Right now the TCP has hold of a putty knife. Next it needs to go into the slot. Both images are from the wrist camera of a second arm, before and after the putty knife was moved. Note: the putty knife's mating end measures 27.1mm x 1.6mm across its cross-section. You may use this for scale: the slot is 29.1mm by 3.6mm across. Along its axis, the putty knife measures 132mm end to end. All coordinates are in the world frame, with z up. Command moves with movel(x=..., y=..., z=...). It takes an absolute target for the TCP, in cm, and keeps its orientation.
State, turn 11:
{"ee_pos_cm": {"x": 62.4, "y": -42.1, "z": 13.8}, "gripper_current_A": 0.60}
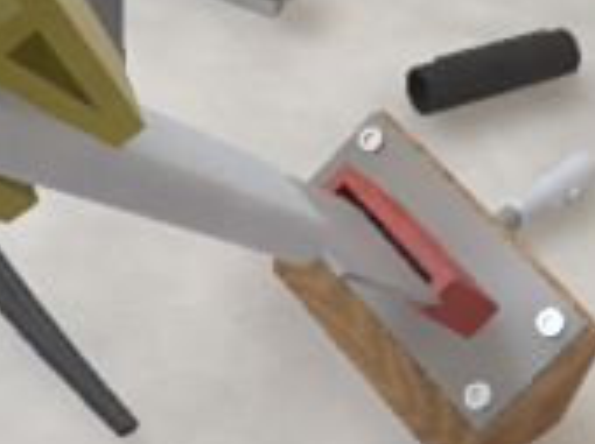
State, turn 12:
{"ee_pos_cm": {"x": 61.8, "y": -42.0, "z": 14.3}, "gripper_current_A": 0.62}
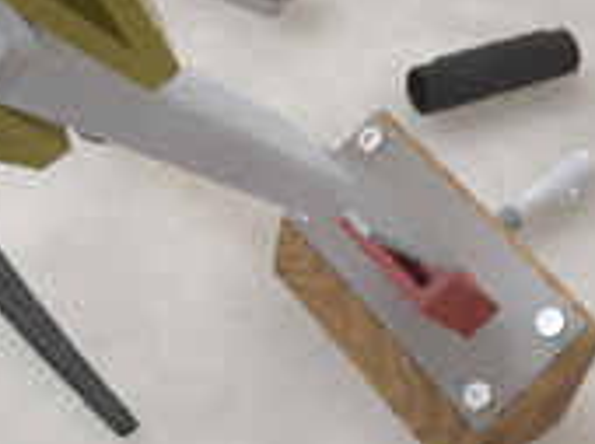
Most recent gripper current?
0.62 A

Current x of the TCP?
61.8 cm

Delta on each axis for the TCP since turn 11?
{"x": -0.6, "y": 0.1, "z": 0.5}
